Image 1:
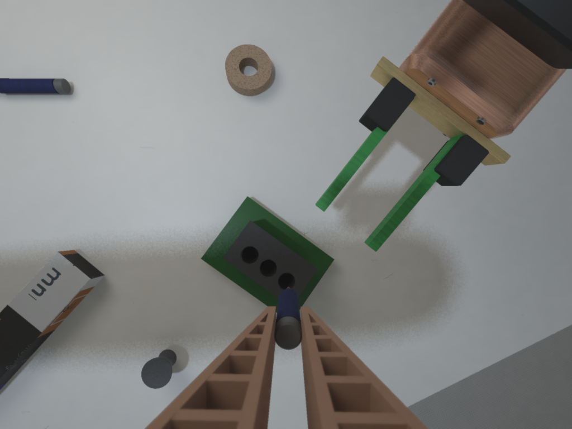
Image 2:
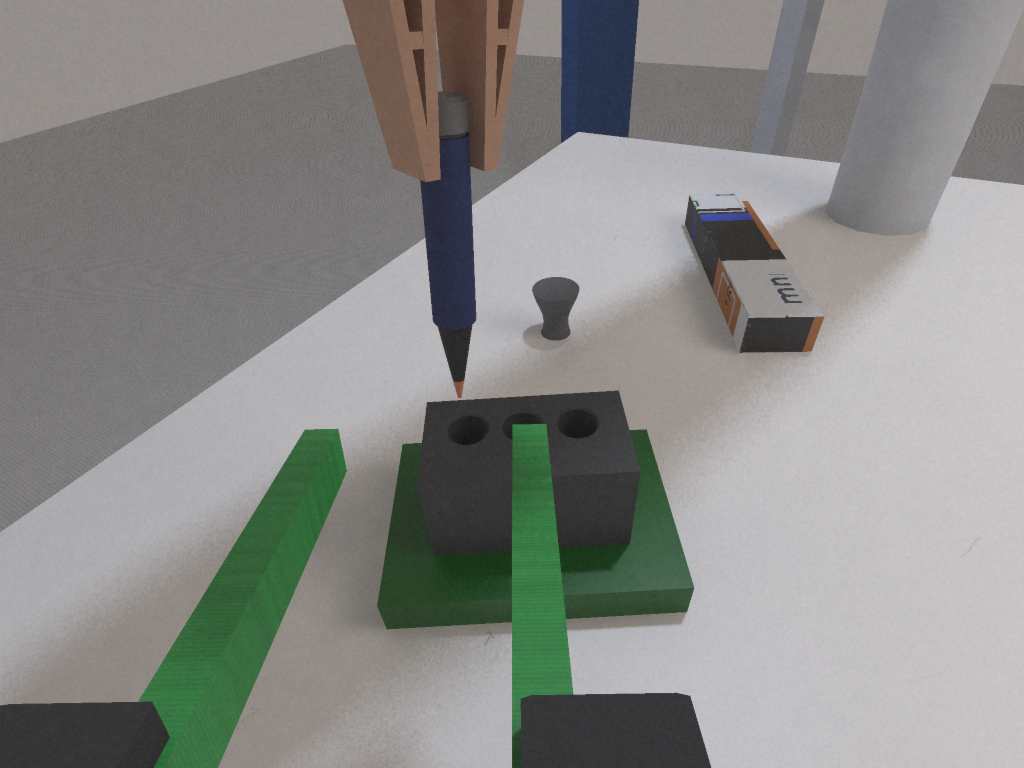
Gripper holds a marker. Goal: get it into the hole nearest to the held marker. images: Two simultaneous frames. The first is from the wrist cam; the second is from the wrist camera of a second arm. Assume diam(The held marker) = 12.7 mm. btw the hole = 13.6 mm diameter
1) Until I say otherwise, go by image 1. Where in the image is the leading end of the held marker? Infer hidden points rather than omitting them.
(288, 287)
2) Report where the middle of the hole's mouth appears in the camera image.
(286, 281)
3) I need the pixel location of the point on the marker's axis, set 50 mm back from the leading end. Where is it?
(288, 309)
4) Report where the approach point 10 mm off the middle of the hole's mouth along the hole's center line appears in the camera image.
(288, 283)
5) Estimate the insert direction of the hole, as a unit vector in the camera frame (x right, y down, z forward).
[-0.09, 0.05, 0.99]
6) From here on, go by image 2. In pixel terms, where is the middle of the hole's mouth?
(467, 428)
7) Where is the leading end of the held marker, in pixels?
(459, 396)
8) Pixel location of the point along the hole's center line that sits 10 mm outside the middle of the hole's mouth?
(464, 406)
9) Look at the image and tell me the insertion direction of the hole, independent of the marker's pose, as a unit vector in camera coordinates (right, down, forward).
[0.05, 0.76, 0.65]
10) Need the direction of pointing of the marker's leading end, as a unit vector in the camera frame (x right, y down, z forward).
[0.00, 0.82, 0.57]
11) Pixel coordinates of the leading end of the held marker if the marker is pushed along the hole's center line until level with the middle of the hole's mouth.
(463, 424)
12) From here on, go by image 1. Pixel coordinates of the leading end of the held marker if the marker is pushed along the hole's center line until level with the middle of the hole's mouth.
(286, 284)
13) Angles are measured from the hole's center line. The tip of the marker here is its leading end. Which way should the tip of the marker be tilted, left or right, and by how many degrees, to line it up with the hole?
Left, 6 degrees
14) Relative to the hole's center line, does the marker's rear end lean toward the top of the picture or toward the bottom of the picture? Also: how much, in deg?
Down, 3 degrees
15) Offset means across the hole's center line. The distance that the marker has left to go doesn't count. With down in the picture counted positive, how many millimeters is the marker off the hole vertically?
2 mm
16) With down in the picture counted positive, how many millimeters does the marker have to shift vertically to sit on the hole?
-2 mm
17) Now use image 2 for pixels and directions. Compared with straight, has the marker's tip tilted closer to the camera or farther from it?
Closer to the camera.
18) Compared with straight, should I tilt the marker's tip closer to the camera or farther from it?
Farther from the camera.
